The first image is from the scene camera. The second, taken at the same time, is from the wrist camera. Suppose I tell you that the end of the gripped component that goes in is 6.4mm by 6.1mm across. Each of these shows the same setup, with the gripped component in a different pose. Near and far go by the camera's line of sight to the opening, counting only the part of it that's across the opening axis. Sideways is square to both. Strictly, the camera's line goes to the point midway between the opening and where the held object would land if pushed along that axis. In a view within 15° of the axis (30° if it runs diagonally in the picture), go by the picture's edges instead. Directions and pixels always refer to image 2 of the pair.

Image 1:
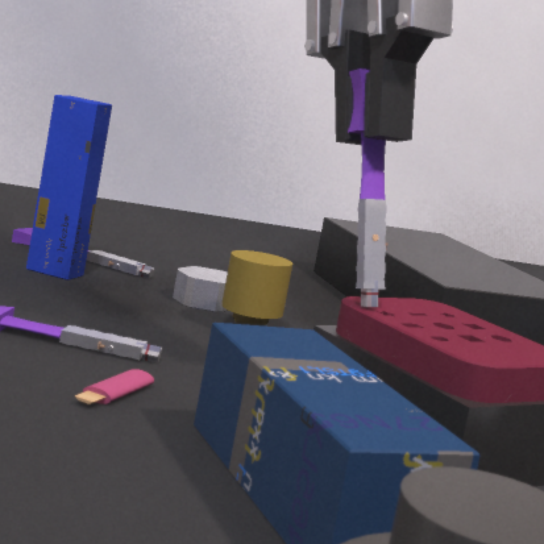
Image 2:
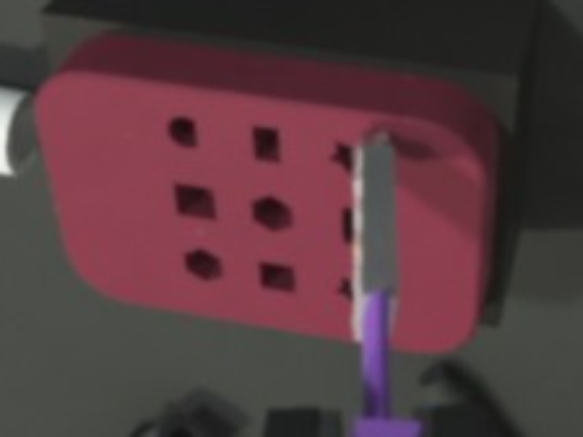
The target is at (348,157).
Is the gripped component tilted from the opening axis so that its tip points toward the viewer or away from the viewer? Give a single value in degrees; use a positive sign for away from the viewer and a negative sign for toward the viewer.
5.4
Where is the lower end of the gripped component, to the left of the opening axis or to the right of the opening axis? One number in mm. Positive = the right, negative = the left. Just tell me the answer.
2.8
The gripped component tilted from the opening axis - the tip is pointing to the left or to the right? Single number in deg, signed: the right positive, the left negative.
-13.8
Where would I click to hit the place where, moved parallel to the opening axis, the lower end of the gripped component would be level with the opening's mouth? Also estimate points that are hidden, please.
(375,139)
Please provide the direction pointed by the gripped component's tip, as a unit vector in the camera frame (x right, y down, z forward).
[-0.05, -0.59, 0.80]

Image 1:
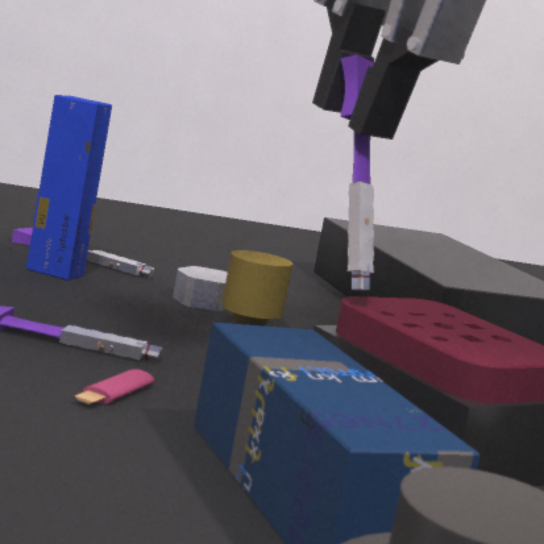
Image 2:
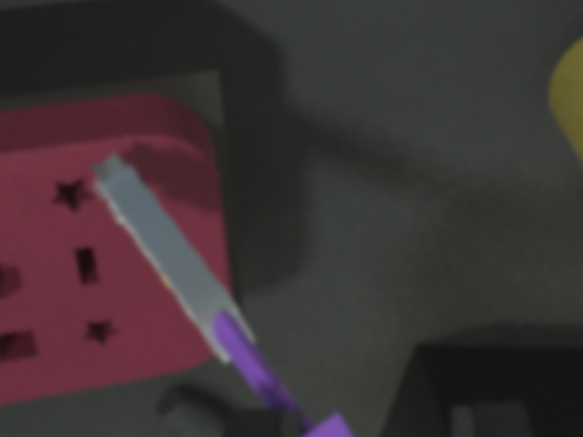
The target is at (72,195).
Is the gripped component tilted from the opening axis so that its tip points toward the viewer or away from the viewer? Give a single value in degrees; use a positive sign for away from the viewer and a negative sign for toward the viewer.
-1.1
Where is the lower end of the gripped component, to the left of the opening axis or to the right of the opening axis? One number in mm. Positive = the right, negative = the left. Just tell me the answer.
5.5
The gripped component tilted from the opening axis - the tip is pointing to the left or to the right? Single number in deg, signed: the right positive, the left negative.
-20.4
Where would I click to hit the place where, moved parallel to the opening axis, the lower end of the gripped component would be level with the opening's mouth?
(106,144)
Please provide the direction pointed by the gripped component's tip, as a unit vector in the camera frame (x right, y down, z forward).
[-0.58, -0.53, 0.62]

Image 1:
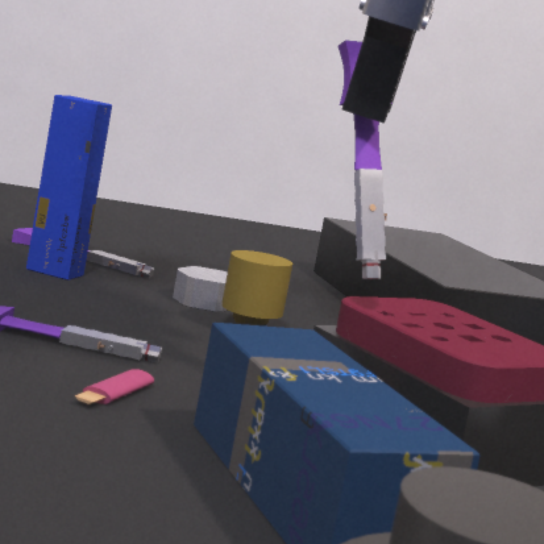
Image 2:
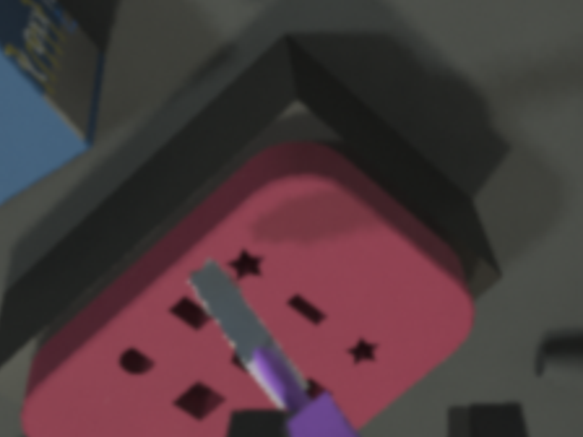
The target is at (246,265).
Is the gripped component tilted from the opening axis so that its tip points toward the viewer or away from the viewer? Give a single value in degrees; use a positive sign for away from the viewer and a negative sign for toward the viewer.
14.3
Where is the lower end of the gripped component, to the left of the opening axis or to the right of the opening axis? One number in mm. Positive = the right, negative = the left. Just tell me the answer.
-6.6
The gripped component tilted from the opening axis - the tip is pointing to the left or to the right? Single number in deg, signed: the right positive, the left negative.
-13.8
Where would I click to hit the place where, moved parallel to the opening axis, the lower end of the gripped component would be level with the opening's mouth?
(206,233)
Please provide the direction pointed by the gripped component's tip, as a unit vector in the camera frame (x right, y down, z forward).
[-0.42, -0.23, 0.88]

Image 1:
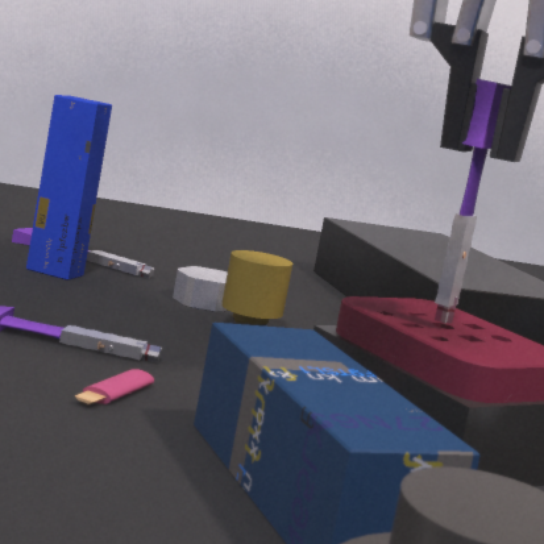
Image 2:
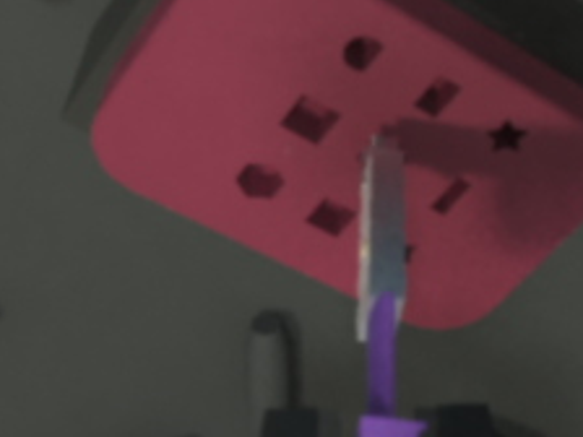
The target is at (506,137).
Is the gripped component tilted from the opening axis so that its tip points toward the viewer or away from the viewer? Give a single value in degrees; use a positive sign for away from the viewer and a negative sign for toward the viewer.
0.8
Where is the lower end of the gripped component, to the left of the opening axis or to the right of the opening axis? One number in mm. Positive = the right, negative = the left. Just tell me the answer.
-19.9
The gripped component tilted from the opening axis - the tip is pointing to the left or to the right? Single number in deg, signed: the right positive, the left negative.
1.0
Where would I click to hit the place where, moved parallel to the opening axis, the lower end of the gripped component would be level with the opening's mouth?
(382,137)
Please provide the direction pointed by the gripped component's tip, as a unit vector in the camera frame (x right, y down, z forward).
[-0.03, -0.58, 0.81]

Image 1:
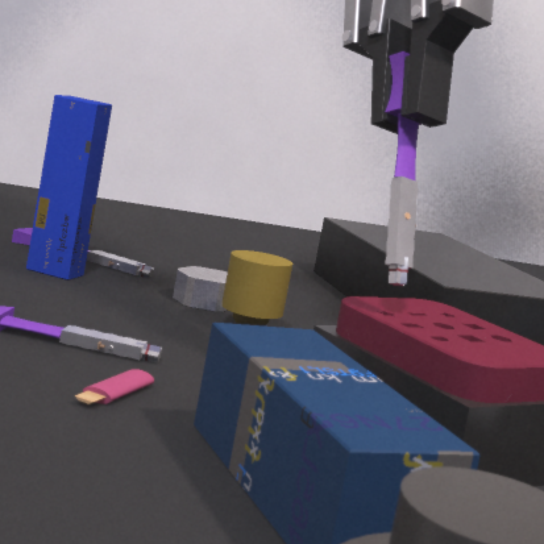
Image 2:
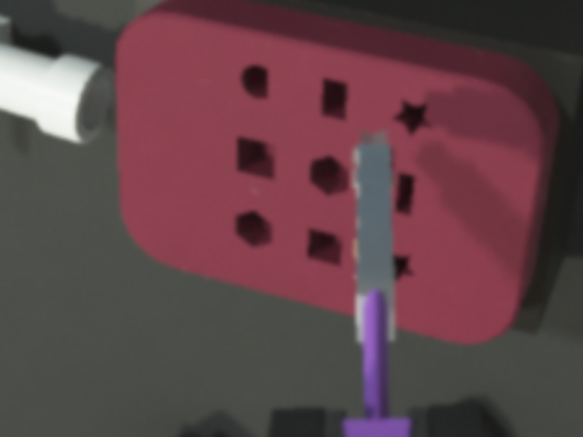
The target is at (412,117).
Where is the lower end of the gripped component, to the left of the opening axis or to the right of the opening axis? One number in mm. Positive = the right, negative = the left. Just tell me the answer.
-2.5
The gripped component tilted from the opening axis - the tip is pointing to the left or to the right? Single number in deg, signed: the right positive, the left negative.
-21.8
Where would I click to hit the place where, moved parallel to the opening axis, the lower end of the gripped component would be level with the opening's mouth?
(396,112)
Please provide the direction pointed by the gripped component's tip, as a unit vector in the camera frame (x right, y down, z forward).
[-0.05, -0.59, 0.80]

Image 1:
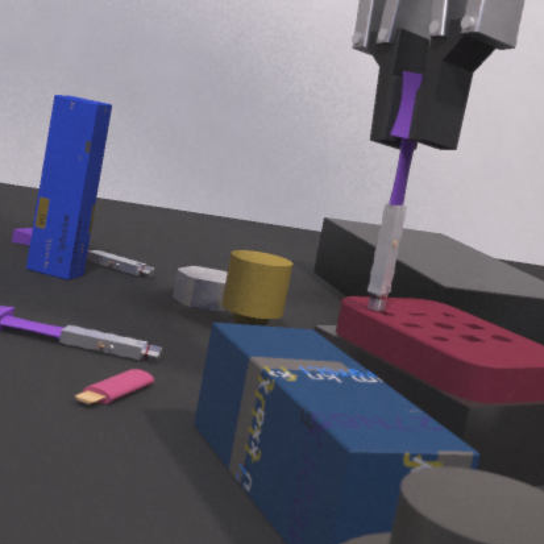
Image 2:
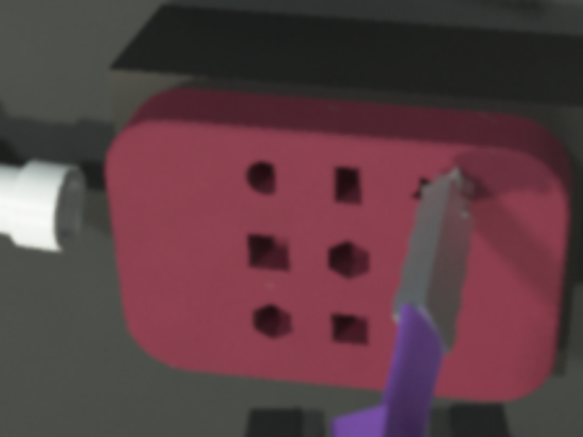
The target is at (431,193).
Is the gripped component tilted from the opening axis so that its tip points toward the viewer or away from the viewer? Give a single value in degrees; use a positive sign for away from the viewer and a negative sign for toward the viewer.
0.0
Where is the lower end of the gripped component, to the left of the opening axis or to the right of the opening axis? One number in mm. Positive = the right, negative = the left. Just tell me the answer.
3.1
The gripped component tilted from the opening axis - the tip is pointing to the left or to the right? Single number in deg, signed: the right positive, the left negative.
0.1
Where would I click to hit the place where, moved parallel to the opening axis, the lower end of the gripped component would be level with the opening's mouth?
(454,181)
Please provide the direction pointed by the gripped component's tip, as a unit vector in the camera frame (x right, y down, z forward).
[0.12, -0.48, 0.87]
